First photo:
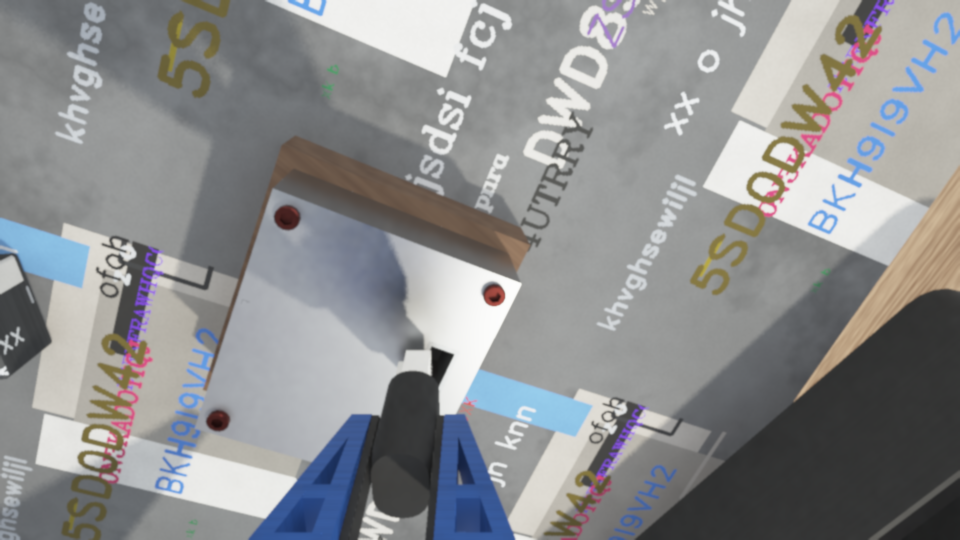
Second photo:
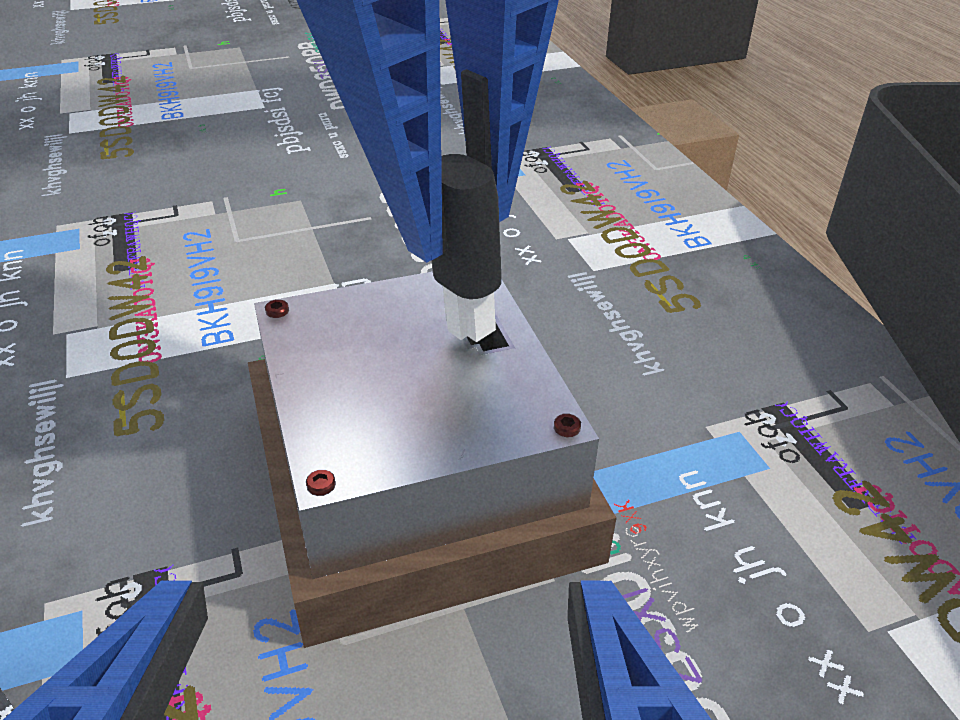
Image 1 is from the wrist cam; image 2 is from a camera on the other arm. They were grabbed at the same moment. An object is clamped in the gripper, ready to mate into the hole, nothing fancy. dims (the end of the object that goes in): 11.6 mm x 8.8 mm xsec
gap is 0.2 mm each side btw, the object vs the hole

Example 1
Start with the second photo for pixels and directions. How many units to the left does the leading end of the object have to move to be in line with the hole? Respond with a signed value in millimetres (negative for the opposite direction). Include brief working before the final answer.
Tip at x=470, y=326, hole at x=488, y=334
Gap along the axis ≈ 3.8 mm
Pushed straight in, it lands at x=470, y=337
Its miss has a component of 17.9 px to the left
Scale that way ≈ 3.88 px/mm
Offset = 17.9 / 3.88 = 4.6 mm
=> -4.6
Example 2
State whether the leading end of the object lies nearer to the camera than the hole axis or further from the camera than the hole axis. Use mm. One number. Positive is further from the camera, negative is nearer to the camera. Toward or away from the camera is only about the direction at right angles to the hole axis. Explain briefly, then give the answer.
The second photo: tip at x=470, y=326, hole at x=488, y=334
The first photo: tip at x=419, y=368, hole at x=435, y=367
Let g be the gap along the axis, d the offset away from the second photo's camera, and s the offset to the right in the second photo
s ≈ -4.6 mm
In the second photo it looks 2.1 mm out along the axis: 0.78 g + 0.62 d + 0.01 s = 2.1
In the first photo it looks 0.2 mm out along the axis: 0.52 g - 0.62 d + 0.58 s = 0.2
Solving: g = 3.9 mm, d = -1.4 mm
=> -1.4
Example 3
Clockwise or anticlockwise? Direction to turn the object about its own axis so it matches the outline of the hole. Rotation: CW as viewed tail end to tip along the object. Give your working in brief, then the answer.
Across its tip, its midline runs from x=457, y=334 to x=483, y=318
Matched to the hole, that would run from x=454, y=330 to x=487, y=321
So it's rolled about 24° anticlockwise
=> Clockwise
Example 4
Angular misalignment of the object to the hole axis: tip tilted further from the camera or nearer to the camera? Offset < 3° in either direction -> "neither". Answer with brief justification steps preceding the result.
If it were straight, the object would be seen about 52° from end-on
It's seen about 50° from end-on
Its tail end leans 52 - 50 = 2° nearer to the camera, so its tip points further from the camera
=> neither
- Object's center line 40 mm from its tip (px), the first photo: x=402, y=470
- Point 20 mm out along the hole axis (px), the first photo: x=436, y=410
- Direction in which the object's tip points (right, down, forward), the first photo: [0.00, -0.36, 0.93]
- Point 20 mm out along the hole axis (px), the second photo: x=490, y=270
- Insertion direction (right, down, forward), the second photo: [-0.01, 0.76, 0.65]
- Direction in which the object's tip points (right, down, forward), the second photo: [0.05, 0.73, 0.68]
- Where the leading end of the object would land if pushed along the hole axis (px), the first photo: x=419, y=361
